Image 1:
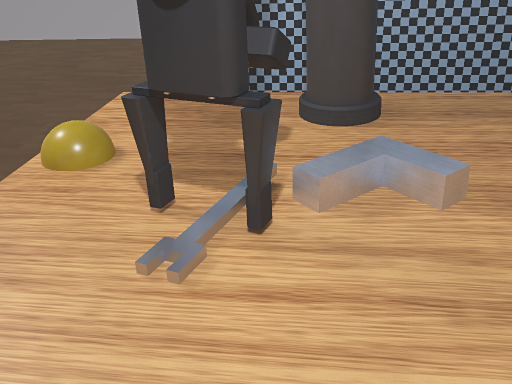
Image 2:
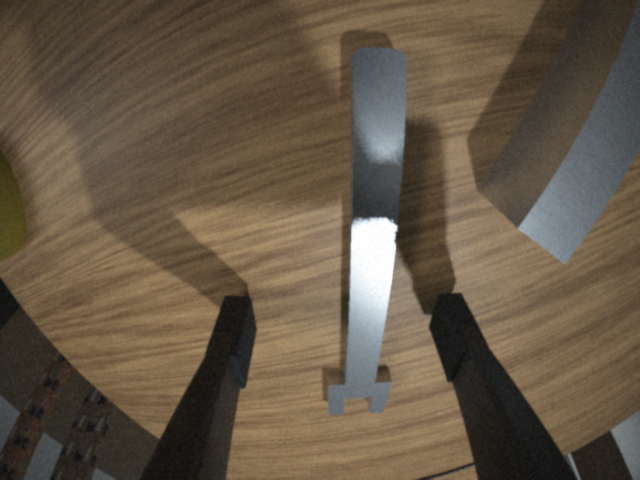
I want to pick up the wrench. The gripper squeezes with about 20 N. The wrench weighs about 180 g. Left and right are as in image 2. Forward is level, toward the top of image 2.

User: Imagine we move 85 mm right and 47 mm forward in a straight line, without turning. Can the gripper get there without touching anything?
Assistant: No.
